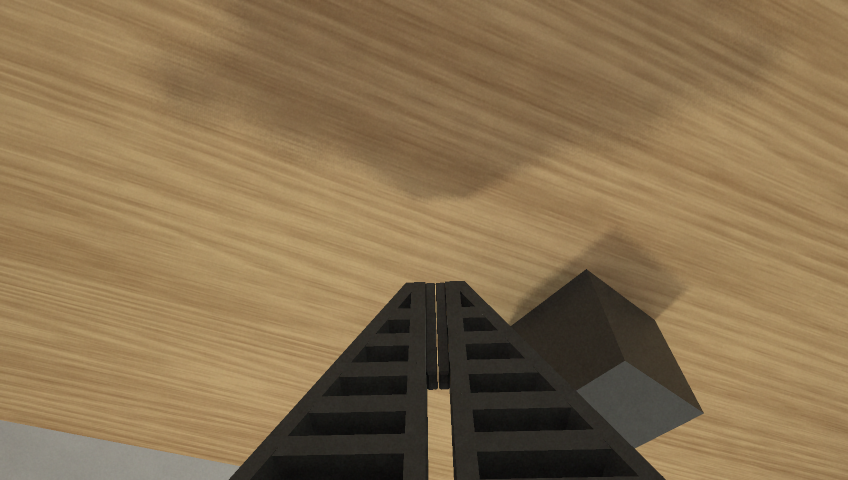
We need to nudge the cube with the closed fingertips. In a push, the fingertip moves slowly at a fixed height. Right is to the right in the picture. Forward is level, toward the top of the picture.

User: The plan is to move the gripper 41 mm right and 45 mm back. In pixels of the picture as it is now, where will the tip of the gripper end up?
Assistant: [569, 400]

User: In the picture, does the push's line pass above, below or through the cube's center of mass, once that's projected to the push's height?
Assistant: Below it

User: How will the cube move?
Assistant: It slides, and turns counterclockwise by about 20° (seen from above).

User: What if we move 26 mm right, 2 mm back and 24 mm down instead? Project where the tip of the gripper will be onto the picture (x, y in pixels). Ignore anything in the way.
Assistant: [524, 238]

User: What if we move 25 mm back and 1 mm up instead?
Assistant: [434, 359]
